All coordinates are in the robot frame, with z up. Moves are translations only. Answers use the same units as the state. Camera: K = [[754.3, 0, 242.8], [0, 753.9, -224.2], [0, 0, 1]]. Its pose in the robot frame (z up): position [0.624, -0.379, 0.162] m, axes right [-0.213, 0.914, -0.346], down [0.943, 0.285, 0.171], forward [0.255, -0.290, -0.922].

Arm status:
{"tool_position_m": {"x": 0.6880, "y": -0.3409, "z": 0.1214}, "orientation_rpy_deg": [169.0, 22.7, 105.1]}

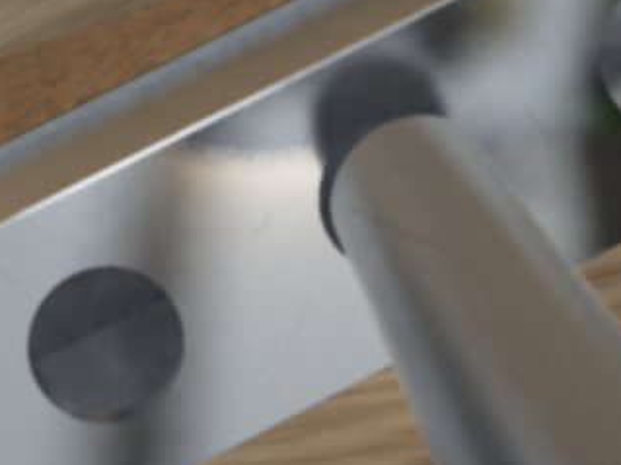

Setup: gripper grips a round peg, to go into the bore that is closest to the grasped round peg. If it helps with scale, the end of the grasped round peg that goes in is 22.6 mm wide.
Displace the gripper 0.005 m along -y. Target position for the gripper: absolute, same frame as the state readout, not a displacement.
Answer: {"x": 0.6880, "y": -0.3459, "z": 0.1214}
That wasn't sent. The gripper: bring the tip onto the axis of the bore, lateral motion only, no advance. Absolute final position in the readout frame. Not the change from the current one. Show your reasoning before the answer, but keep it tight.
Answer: Now at {"x": 0.6880, "y": -0.3409, "z": 0.1214}
Move by {"x": 0.0055, "y": 0.0017, "z": 0.0011}
x: 0.6880 + 0.0055 = 0.6935
y: -0.3409 + 0.0017 = -0.3392
z: 0.1214 + 0.0011 = 0.1225
=> {"x": 0.6935, "y": -0.3392, "z": 0.1225}
